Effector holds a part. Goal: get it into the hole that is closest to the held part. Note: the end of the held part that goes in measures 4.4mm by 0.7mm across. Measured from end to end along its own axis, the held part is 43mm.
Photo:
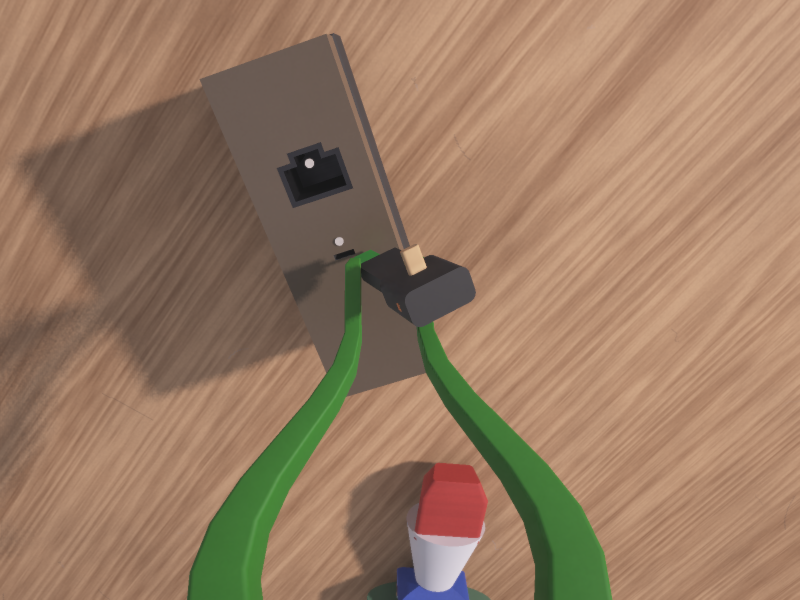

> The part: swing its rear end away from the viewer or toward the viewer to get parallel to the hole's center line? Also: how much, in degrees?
away, 11.2°

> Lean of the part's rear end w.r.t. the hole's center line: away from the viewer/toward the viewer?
toward

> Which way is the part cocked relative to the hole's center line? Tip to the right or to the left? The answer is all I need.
left

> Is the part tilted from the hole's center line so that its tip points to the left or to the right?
left

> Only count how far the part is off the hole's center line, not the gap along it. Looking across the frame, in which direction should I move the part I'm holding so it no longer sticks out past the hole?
To the left.

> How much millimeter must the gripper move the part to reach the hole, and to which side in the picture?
4 mm to the left

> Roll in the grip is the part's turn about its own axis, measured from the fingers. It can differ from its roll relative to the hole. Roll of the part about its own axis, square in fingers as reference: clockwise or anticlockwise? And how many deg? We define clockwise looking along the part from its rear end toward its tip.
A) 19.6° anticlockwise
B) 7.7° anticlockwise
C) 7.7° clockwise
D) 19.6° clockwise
A

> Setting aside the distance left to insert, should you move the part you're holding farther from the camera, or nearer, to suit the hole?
Farther

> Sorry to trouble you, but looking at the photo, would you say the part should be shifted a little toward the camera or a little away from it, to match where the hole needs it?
away

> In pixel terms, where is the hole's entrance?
x=344, y=254

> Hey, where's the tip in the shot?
x=362, y=254

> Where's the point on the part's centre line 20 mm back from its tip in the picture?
x=392, y=270

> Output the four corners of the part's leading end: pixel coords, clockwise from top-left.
x=353, y=257, x=370, y=249, x=371, y=252, x=354, y=260

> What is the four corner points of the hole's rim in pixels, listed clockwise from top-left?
x=333, y=255, x=353, y=249, x=355, y=253, x=335, y=260

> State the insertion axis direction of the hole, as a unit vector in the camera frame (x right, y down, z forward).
[-0.04, -0.39, 0.92]

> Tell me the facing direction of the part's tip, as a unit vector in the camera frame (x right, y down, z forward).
[-0.36, -0.23, 0.90]

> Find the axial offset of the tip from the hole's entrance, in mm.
2 mm

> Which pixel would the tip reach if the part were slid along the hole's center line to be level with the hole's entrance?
x=362, y=252

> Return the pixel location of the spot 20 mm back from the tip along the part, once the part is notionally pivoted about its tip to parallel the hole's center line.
x=360, y=286

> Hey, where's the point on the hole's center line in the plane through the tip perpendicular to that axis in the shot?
x=344, y=257
